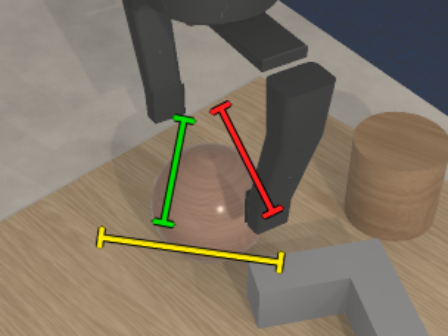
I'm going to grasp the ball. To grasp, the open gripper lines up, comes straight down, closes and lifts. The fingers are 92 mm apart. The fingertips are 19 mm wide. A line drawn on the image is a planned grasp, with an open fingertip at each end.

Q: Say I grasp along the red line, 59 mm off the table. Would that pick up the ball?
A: No.
